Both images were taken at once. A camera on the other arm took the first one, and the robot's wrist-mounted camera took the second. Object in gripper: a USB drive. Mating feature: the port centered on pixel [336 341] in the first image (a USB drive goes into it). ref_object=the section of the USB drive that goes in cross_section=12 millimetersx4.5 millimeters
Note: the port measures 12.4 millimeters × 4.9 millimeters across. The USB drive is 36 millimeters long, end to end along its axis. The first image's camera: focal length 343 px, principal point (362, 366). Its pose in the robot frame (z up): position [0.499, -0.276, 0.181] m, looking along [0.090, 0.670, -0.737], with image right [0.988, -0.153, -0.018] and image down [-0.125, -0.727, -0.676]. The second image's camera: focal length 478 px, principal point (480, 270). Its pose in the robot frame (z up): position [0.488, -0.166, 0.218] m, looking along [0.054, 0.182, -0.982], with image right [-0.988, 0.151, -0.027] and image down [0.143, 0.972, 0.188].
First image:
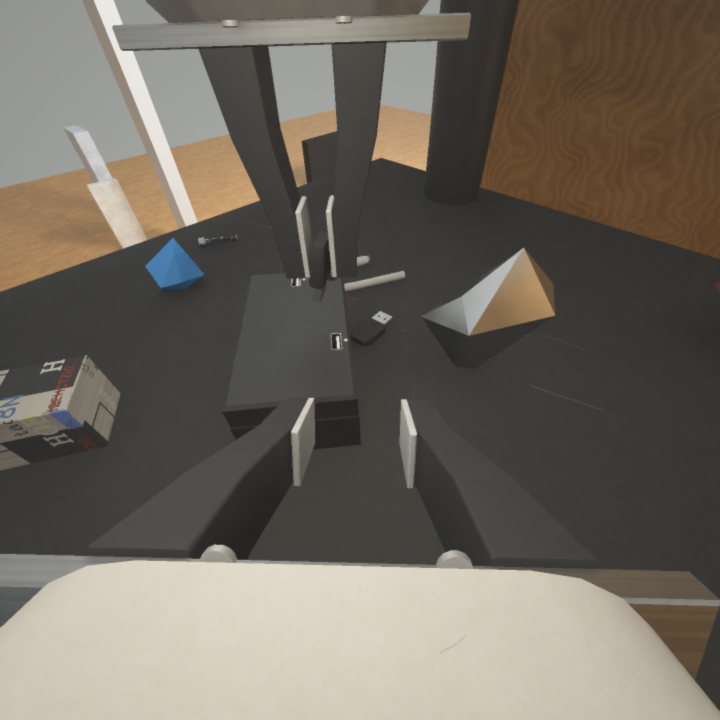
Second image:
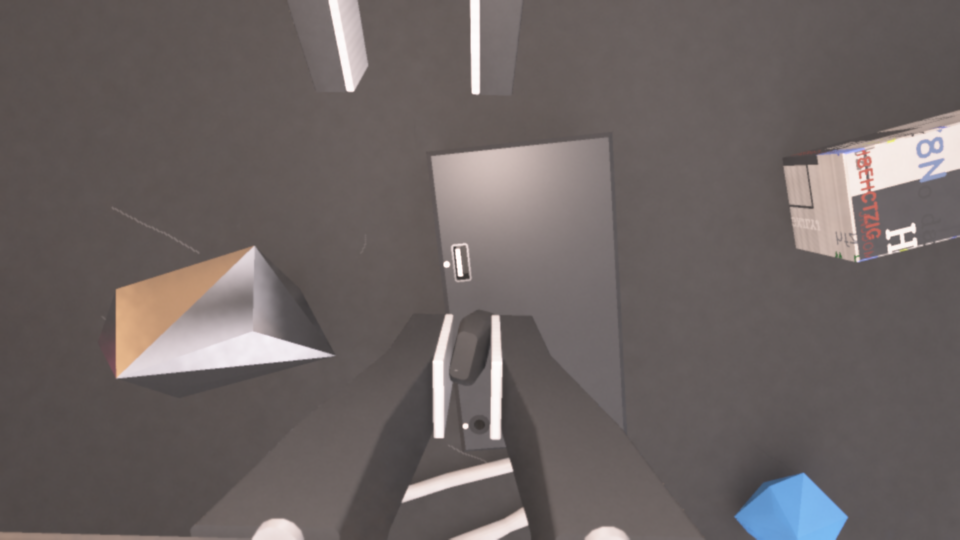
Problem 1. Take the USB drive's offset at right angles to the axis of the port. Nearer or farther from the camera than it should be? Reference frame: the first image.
farther
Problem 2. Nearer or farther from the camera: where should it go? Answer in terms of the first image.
nearer
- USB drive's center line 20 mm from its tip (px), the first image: (320, 265)
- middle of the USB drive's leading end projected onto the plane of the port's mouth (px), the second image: (486, 319)
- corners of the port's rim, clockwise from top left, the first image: (331, 334), (340, 333), (341, 348), (332, 349)
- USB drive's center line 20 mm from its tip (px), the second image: (474, 344)
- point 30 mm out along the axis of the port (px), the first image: (331, 295)
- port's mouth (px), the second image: (461, 262)
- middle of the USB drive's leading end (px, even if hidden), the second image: (485, 334)
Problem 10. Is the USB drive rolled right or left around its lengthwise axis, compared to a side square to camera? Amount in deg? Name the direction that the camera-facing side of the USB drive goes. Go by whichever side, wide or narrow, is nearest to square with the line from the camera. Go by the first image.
16.2 deg left
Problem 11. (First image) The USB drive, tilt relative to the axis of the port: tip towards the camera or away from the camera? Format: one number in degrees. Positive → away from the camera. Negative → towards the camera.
+10.6
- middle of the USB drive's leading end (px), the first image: (320, 293)
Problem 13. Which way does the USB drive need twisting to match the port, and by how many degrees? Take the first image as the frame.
Counterclockwise, 18.9°
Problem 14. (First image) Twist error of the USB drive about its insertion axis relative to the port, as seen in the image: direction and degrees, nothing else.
clockwise 18.9°
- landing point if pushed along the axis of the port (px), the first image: (323, 317)
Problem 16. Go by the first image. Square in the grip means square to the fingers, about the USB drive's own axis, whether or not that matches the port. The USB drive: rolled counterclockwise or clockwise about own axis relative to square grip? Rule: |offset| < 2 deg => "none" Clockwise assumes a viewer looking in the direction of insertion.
clockwise
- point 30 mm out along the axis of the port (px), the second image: (454, 280)
